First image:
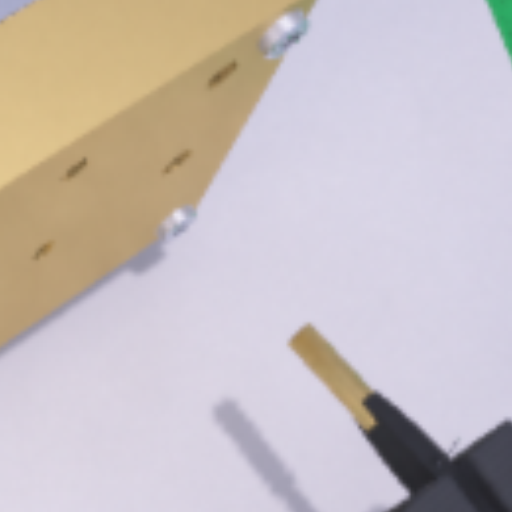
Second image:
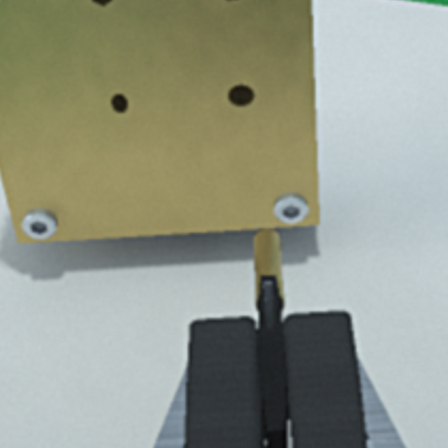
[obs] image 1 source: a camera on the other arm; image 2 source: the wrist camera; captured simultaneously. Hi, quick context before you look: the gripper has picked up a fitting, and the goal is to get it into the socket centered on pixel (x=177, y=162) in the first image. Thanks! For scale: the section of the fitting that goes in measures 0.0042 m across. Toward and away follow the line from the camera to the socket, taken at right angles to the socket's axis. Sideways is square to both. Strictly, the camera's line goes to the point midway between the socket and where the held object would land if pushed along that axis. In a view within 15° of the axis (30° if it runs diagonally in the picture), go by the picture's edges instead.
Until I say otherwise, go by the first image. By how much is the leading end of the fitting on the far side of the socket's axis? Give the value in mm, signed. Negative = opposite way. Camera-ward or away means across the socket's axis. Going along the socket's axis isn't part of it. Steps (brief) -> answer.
The first image: tip at [299, 334], socket at [177, 162]
The second image: tip at [266, 239], socket at [241, 95]
Let g be the gap along the axis, d the offset away from the first image's camera, and s the offset to the right in the first image
s ≈ -1.9 mm
In the first image it looks 26.7 mm out along the axis: 0.98 g + 0.22 d = 26.7
In the second image it looks 22.3 mm out along the axis: 0.58 g + 0.7 d - 0.43 s = 22.3
Solving: g = 25.0 mm, d = 10.0 mm
Answer: 10.0

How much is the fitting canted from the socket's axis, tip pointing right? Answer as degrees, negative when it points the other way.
-4

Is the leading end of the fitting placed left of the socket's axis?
yes

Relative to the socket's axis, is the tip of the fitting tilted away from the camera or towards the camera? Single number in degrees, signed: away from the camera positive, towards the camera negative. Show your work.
If it were straight, the fitting would be seen about 85° from end-on
It's seen about 78° from end-on
Its back end leans 85 - 78 = 7° towards the camera, so its tip points away from the camera
Answer: 7
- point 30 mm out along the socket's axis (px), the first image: [332, 351]
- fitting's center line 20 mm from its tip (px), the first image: [404, 449]
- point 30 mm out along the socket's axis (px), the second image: [242, 215]
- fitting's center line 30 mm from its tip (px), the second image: [274, 385]
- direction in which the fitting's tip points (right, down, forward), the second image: [-0.02, -0.34, 0.94]
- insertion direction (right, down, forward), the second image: [-0.02, -0.48, 0.88]
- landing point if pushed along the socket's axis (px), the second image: [262, 139]
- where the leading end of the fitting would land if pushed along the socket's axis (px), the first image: [176, 184]
